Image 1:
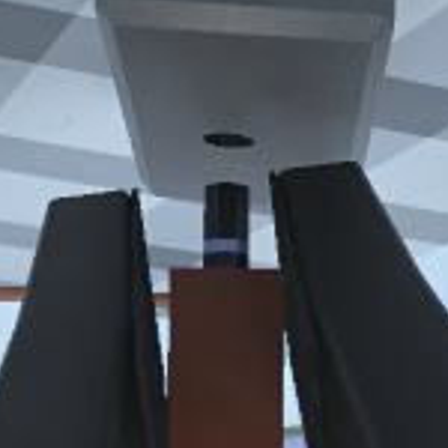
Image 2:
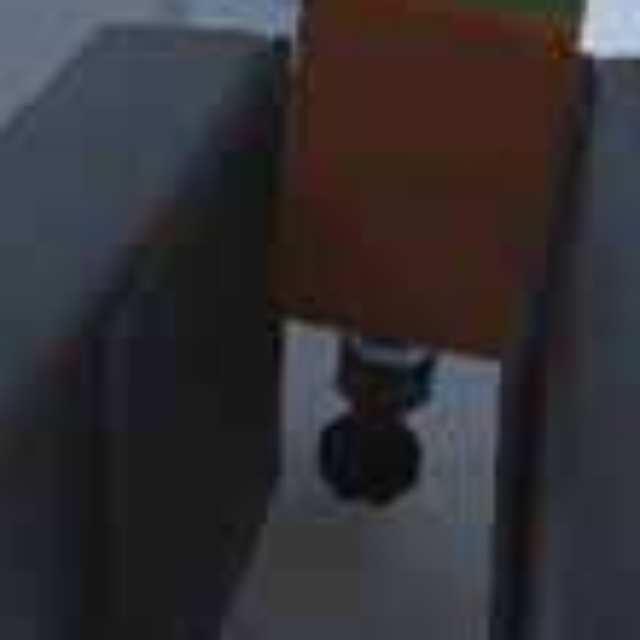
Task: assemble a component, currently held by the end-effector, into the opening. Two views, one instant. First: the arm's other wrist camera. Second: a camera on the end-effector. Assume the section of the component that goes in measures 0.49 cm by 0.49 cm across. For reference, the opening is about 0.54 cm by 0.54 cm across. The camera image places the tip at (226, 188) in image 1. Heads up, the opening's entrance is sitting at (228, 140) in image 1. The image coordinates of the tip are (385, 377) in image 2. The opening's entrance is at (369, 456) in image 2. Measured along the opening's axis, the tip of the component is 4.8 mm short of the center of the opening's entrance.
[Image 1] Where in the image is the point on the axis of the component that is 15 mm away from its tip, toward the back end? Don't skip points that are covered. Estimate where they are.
(225, 325)
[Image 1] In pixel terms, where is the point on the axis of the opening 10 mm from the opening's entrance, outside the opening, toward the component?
(220, 230)
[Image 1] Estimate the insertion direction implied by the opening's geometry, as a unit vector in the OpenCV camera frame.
[0.09, -0.96, 0.27]
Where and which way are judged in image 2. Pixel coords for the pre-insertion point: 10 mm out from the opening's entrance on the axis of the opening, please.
(399, 368)
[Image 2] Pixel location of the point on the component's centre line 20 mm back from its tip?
(418, 175)
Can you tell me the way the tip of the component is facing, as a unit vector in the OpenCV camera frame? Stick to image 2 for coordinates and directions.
[-0.14, 0.58, 0.81]
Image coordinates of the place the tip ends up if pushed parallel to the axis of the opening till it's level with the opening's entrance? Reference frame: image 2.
(371, 419)
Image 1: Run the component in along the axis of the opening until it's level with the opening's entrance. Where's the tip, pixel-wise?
(230, 146)
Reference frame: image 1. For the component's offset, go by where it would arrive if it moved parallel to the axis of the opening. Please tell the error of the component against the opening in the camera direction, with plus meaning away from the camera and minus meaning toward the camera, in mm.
+2.1 mm
